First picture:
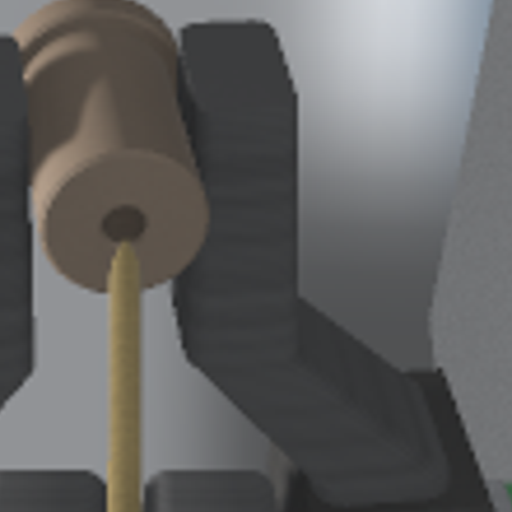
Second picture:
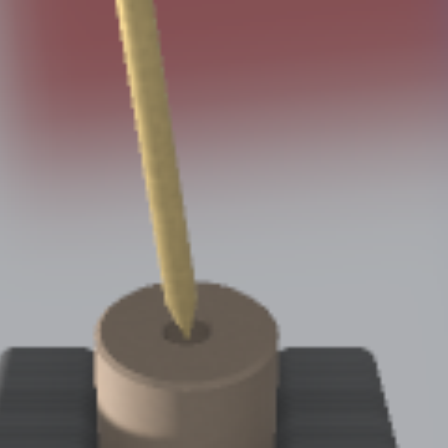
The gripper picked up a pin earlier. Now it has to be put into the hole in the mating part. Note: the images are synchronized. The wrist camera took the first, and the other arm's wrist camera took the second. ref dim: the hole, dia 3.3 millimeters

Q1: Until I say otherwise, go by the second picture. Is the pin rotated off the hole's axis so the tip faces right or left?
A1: Right
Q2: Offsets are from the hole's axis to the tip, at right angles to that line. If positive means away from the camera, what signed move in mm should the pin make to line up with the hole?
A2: +1.2 mm
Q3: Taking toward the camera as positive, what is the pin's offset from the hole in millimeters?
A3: 1.2 mm
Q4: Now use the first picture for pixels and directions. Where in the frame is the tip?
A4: (125,240)
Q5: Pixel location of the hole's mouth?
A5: (124,226)
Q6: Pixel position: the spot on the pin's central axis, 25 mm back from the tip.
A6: (125,465)
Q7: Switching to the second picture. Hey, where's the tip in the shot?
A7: (187,336)
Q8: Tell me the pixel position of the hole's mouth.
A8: (186,329)
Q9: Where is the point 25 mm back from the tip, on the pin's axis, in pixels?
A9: (136,10)
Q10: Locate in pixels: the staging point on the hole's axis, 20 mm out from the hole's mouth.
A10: (186,70)
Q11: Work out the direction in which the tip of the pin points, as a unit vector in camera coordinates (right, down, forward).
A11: [0.12, 0.84, 0.53]
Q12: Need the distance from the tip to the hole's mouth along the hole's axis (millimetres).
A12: 0.2 mm
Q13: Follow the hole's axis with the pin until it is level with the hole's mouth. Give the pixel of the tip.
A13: (187,338)
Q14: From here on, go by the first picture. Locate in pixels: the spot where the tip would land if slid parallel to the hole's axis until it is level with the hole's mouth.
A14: (125,239)
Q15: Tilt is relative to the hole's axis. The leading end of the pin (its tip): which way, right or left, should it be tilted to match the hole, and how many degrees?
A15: Left, 7°
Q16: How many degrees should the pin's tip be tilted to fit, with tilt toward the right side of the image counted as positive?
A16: -7°
